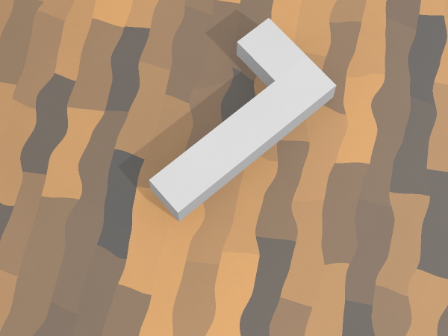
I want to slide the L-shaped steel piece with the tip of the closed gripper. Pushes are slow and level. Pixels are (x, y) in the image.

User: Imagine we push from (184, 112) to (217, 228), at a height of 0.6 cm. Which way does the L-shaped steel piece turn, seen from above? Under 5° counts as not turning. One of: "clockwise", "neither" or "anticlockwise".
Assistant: anticlockwise
